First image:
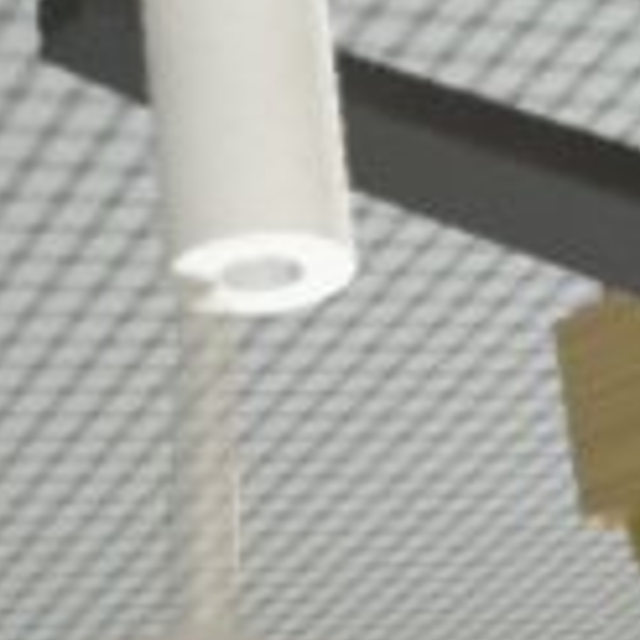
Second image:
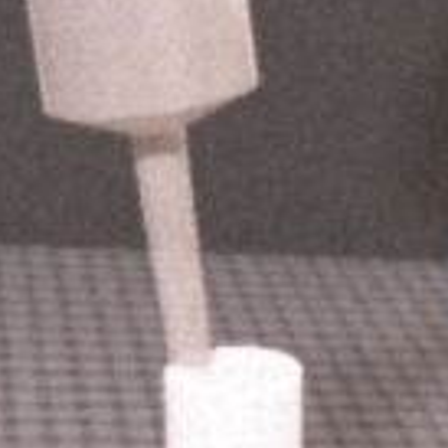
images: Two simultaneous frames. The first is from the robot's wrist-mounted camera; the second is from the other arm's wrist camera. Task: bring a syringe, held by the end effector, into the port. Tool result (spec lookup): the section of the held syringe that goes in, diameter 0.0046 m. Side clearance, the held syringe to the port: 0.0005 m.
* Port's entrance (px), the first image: [260, 274]
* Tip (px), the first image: [207, 307]
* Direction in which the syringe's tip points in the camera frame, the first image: [0.00, -0.95, 0.31]
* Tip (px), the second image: [190, 356]
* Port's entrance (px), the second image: [233, 372]
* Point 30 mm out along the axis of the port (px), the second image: [227, 39]
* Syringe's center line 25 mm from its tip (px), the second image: [150, 83]
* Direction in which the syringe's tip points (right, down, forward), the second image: [0.11, 0.97, 0.22]
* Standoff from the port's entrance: 1 mm
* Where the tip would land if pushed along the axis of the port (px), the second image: [190, 367]
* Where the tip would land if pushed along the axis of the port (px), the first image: [206, 293]

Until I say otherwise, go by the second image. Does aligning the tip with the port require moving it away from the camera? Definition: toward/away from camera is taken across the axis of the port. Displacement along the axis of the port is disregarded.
No

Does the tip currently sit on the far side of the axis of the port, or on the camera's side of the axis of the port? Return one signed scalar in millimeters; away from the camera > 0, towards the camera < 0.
2

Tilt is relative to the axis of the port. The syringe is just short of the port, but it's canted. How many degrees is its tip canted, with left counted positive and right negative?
-7°

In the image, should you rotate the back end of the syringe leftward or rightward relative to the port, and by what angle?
Rightward, 7°

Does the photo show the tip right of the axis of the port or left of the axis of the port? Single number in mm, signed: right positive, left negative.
-4

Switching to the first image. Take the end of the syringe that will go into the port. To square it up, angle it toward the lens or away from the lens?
Away from the lens

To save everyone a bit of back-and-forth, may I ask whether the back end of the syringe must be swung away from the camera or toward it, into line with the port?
Toward

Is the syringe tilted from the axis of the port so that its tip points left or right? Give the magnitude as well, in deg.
Right, 6°
